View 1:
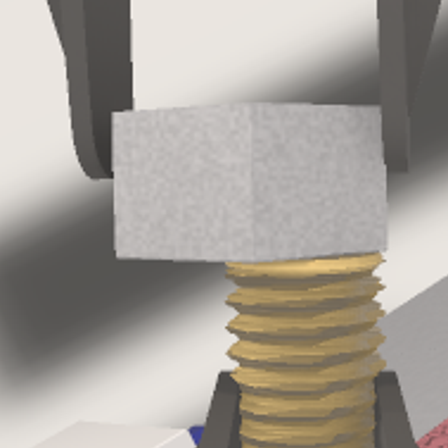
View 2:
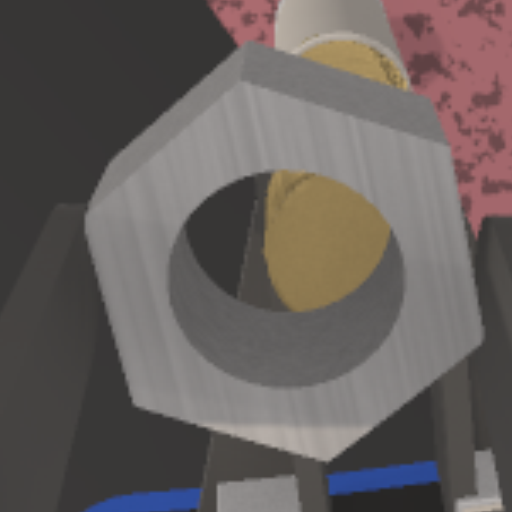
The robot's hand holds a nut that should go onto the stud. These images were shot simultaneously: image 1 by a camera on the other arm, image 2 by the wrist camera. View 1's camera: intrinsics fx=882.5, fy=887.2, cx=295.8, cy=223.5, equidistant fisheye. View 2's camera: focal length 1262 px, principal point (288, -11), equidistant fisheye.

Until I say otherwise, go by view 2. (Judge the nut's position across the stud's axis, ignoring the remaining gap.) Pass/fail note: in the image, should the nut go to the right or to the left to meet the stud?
To the right
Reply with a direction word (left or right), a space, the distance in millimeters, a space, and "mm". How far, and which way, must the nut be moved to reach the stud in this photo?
right 8.5 mm
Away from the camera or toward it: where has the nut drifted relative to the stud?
Toward it
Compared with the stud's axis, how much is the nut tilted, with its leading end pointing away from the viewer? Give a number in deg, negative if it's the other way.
0
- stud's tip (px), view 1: (304, 252)
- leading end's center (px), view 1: (250, 248)
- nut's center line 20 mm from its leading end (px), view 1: (247, 116)
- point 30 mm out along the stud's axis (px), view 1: (299, 45)
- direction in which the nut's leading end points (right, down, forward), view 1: [0.02, 1.00, 0.06]
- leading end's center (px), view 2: (287, 217)
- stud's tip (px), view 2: (361, 254)
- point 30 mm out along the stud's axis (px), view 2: (375, 365)
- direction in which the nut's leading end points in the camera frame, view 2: [0.01, -0.16, 0.99]
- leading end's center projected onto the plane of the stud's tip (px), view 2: (287, 217)
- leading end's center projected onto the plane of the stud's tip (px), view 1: (250, 249)
